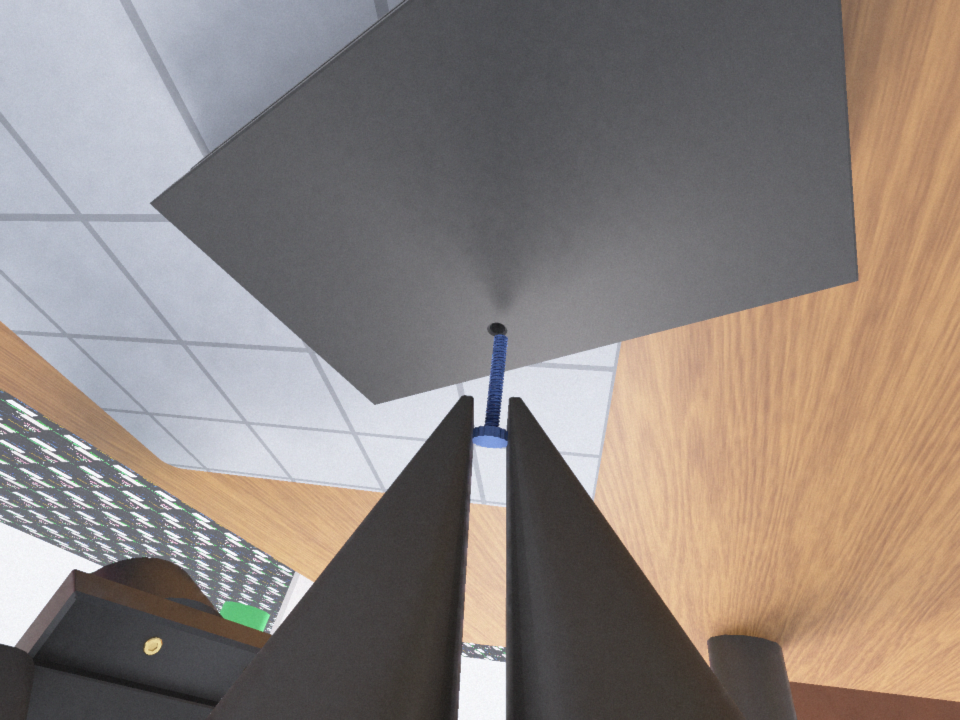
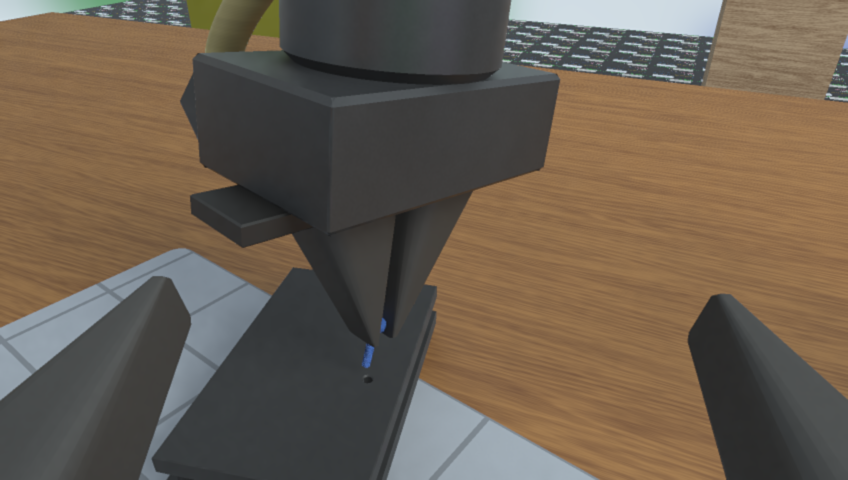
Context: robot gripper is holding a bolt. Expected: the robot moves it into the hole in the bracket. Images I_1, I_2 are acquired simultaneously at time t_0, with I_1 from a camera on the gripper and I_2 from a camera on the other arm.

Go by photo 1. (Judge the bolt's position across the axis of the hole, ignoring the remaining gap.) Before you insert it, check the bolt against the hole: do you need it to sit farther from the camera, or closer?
Farther

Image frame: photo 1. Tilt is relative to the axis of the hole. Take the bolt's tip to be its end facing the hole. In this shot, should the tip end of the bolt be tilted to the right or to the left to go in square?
It should be tilted to the right.

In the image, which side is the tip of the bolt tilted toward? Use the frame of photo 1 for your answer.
Left

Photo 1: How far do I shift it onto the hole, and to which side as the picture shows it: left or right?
1.1 mm to the left

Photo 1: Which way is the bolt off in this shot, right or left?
It's off to the right.

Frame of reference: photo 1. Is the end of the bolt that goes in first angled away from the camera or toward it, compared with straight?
toward
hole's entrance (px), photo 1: (497, 329)
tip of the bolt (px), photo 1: (501, 337)
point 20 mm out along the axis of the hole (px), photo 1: (482, 402)
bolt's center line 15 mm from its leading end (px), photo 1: (494, 403)
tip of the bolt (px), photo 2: (365, 364)
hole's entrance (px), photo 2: (367, 378)
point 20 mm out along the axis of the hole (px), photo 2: (365, 336)
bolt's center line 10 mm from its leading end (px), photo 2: (370, 346)
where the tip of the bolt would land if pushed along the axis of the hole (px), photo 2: (366, 373)
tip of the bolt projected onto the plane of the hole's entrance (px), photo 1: (503, 322)
